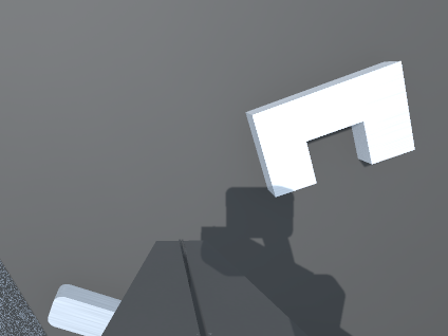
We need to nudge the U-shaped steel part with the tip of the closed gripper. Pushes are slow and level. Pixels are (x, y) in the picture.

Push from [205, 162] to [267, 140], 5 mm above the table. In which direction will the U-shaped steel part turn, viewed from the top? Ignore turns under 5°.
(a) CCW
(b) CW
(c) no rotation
c
